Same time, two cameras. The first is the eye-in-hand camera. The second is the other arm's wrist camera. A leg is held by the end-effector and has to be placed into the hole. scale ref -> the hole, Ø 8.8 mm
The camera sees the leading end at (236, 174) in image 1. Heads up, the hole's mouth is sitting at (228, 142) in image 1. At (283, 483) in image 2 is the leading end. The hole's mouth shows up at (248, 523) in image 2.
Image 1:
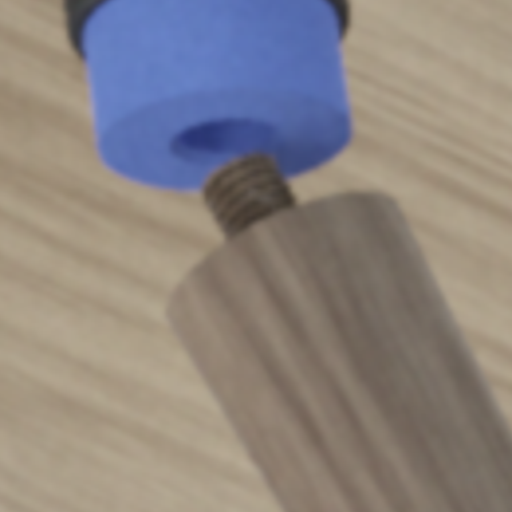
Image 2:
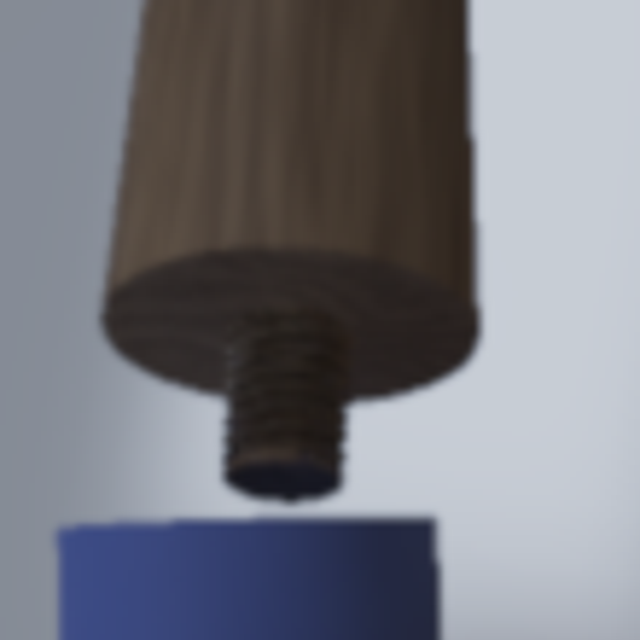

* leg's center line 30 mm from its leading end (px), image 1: (384, 444)
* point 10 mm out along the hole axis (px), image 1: (241, 242)
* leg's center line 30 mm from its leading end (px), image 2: (304, 59)
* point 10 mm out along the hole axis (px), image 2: (243, 360)
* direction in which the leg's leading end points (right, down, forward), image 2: [-0.04, 0.92, -0.39]
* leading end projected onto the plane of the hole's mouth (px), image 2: (284, 521)
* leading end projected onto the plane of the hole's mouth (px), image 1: (233, 151)
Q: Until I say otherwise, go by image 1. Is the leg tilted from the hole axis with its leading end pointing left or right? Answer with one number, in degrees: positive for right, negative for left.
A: -19
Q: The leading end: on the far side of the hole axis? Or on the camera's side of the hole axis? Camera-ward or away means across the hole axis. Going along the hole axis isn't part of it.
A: far side
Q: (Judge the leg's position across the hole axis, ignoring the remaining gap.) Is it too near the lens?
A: No
